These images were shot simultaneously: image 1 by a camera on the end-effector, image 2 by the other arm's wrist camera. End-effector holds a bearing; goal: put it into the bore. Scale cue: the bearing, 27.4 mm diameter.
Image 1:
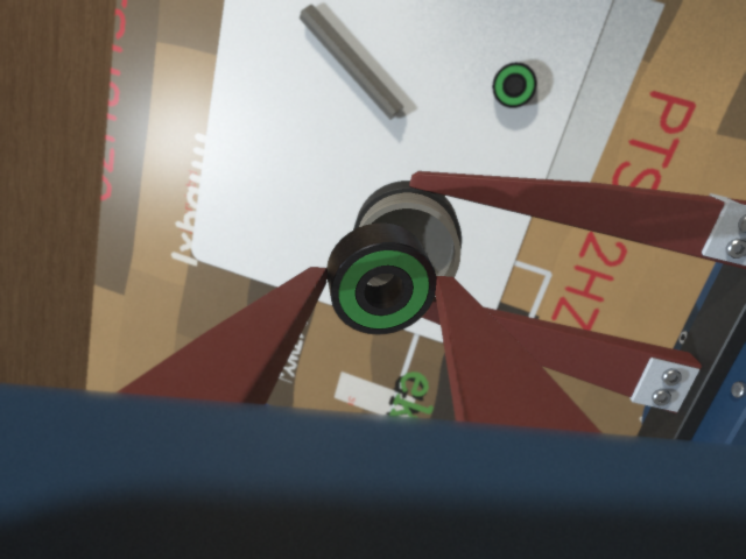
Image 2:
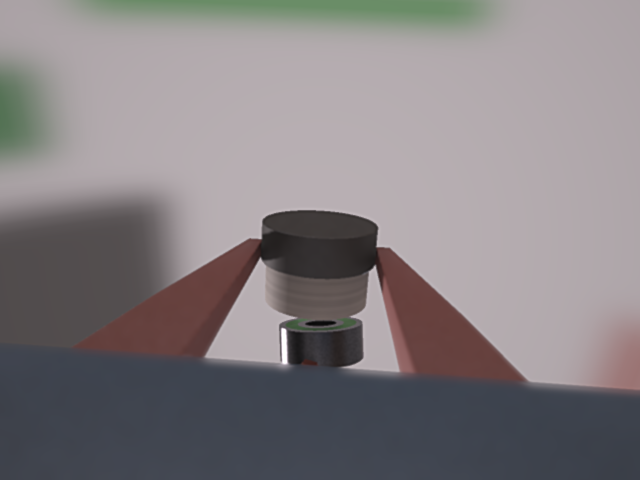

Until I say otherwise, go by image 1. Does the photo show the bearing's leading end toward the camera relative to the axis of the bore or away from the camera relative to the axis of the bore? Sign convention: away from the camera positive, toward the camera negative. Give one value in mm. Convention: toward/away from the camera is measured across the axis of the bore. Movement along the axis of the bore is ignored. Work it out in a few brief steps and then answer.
Image 1: leading end at (377, 269), bore at (406, 255)
Image 2: leading end at (320, 323), bore at (315, 298)
Let g be the gap along the axis, d the offset away from image 1's camera, and s the offset to the right in image 1
s ≈ -7.9 mm
In image 1 it looks 3.7 mm out along the axis: 0.32 g + 0.94 d + 0.07 s = 3.7
In image 2 it looks 8.0 mm out along the axis: 0.93 g + 0.08 d + 0.37 s = 8.0
Solving: g = 11.7 mm, d = 0.5 mm
Answer: 0.5
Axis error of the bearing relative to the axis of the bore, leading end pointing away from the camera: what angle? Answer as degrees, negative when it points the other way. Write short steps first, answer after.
Leading end at (377, 269)
10 mm back along its center line: (383, 288)
If it were straight, that would be at (375, 282)
The difference has a component of 5.3 px away from the camera
At about 3.65 px/mm, that's 5.3 / 3.65 = 1.5 mm
Its rear end leans asin(1.5 / 10) = 9° that way, so its leading end points toward the camera
Answer: -9
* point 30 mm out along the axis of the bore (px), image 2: (310, 384)
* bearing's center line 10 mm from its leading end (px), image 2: (321, 353)
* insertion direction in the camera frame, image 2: [0.06, -0.96, -0.27]
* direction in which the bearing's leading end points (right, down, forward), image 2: [-0.04, -1.00, -0.02]
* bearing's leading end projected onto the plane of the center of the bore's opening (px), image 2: (323, 289)
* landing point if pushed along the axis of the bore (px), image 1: (379, 255)
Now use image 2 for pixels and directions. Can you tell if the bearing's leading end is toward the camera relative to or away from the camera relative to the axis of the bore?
away
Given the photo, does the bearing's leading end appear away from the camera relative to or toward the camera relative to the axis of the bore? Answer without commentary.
away
